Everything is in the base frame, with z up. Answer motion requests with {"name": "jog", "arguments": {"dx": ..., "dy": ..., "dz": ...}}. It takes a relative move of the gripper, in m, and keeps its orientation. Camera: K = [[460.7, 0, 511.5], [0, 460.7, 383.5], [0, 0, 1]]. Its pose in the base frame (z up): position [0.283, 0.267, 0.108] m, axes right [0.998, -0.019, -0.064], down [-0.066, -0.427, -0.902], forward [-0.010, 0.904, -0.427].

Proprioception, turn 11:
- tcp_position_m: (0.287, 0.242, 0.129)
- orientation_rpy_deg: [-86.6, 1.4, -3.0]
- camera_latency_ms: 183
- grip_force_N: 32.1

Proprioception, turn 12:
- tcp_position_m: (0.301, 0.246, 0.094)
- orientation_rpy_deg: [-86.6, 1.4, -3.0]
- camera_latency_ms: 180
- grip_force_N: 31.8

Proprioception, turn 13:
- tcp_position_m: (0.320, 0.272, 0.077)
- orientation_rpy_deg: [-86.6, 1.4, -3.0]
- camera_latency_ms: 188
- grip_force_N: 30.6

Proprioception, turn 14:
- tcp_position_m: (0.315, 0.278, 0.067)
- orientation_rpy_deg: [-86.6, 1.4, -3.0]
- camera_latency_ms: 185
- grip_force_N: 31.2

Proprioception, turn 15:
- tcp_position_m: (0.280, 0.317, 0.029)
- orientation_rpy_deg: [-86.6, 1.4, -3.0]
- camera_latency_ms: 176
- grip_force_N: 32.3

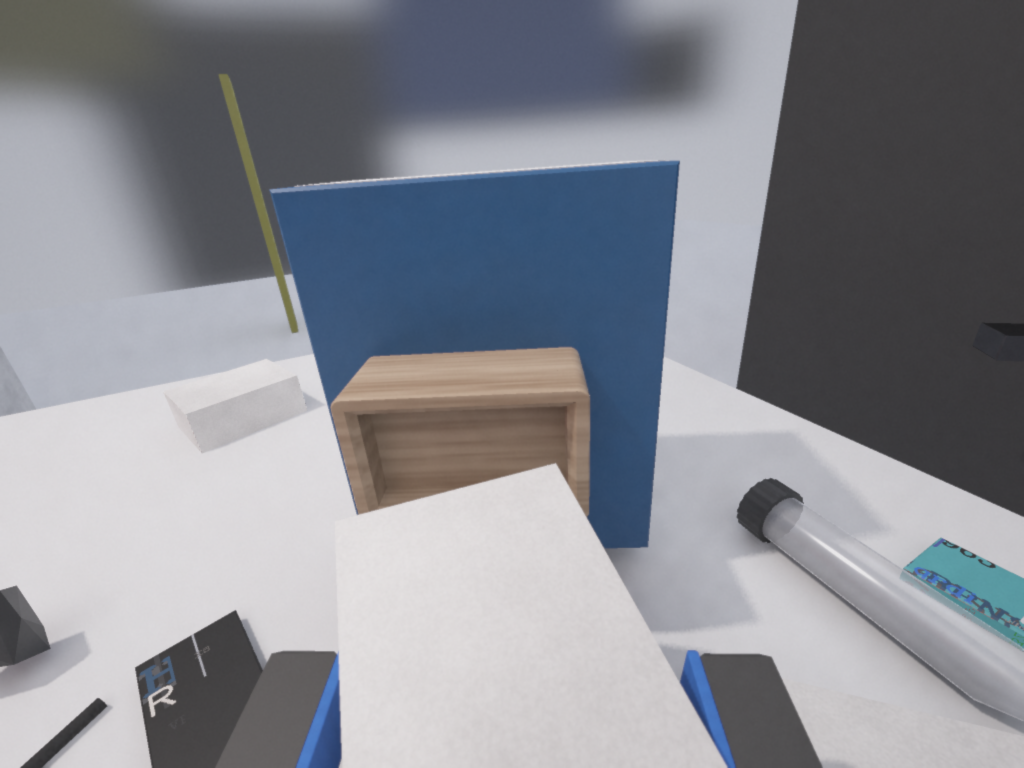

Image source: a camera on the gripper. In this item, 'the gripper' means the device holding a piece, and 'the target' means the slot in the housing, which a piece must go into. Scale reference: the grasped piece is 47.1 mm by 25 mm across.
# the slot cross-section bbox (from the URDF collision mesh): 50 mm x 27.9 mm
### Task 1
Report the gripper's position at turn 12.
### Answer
(0.301, 0.246, 0.094)
